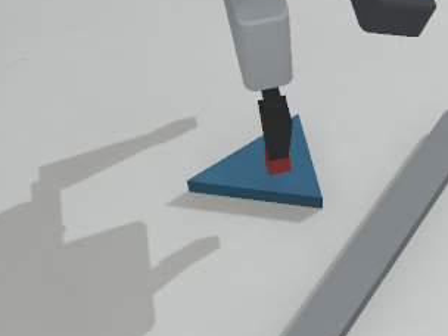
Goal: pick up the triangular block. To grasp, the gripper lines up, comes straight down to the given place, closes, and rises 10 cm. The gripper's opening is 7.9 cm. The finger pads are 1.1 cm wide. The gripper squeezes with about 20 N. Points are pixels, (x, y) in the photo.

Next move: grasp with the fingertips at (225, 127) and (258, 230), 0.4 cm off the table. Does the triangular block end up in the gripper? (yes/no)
yes
